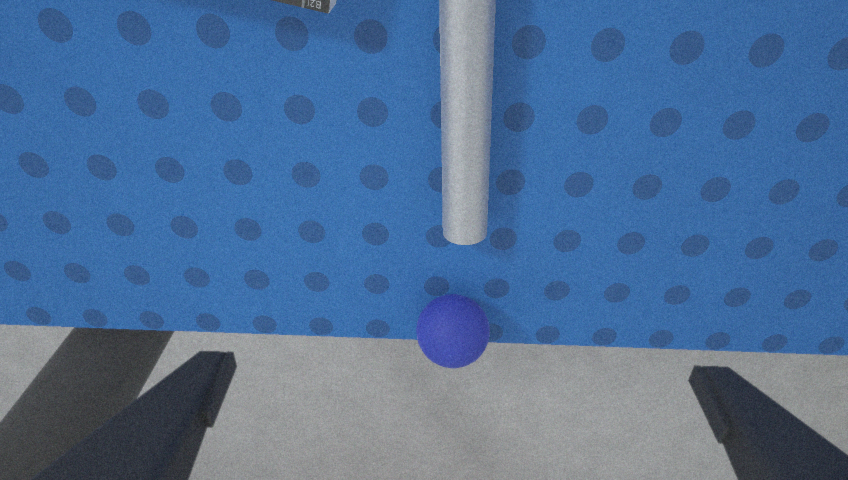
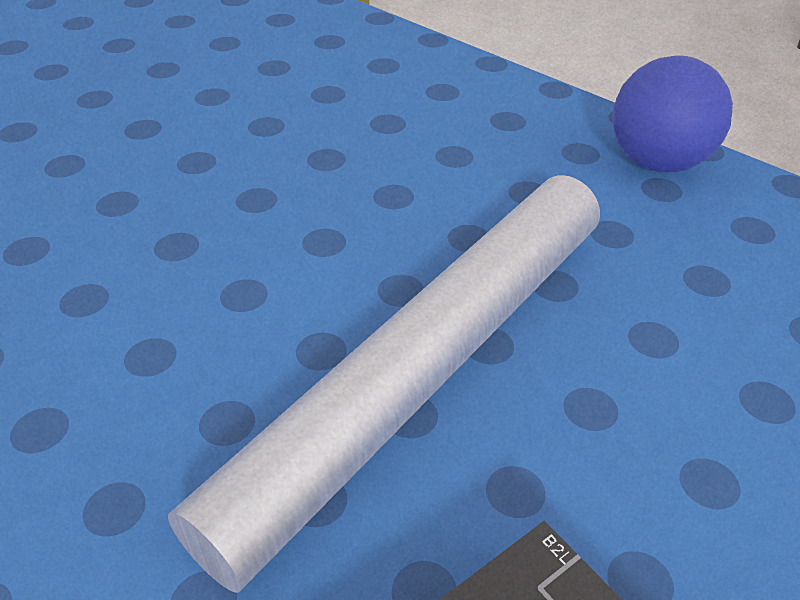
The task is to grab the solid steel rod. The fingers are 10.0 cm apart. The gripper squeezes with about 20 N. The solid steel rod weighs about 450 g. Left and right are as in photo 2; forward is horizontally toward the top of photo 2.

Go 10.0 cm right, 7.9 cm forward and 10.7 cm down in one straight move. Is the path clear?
Yes
